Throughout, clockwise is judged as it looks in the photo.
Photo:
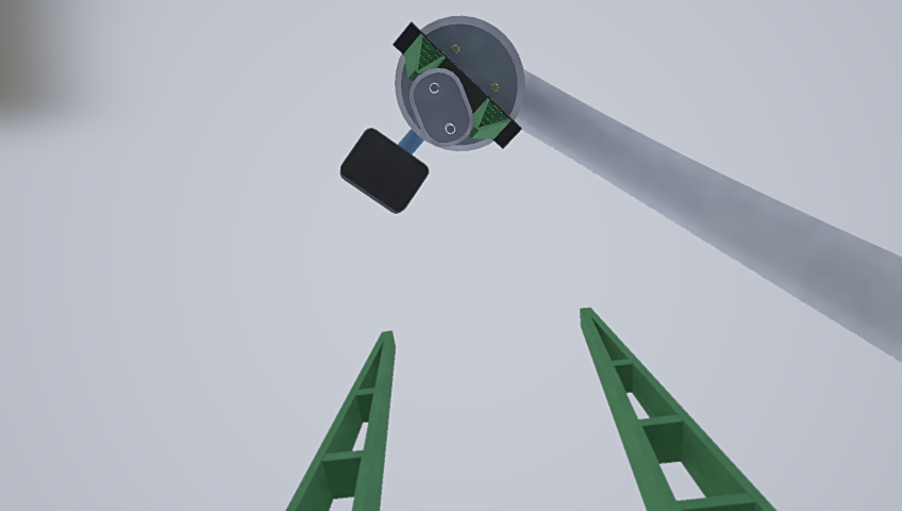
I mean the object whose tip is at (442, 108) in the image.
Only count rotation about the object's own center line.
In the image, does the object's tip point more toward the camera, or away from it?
toward
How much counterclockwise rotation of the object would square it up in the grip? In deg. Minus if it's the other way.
+26
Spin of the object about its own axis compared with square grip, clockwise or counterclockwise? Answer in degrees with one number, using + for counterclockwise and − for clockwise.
-26
